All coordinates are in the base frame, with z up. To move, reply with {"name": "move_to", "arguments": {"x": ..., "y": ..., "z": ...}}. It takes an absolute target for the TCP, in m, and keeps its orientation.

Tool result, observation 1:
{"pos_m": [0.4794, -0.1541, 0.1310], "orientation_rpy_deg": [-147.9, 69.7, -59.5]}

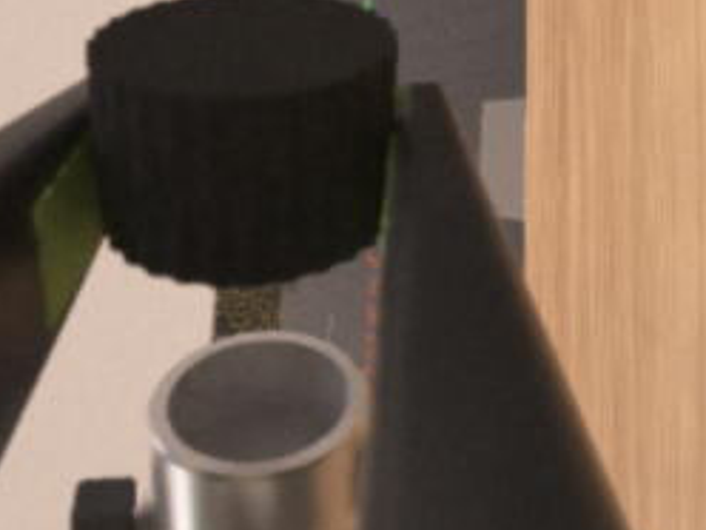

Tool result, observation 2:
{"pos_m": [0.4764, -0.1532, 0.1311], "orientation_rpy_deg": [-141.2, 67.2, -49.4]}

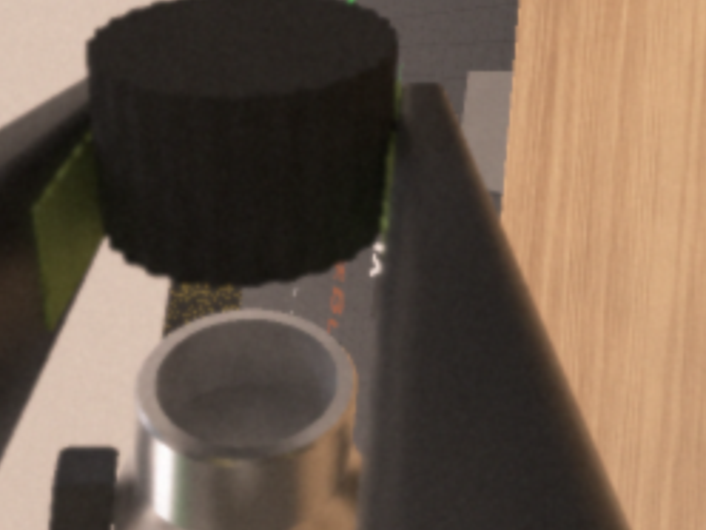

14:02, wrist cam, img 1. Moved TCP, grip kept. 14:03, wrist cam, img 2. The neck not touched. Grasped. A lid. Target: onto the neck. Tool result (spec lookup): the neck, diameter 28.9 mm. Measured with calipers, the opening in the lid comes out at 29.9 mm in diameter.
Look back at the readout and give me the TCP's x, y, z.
[0.4764, -0.1532, 0.1311]

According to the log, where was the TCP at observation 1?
[0.4794, -0.1541, 0.1310]
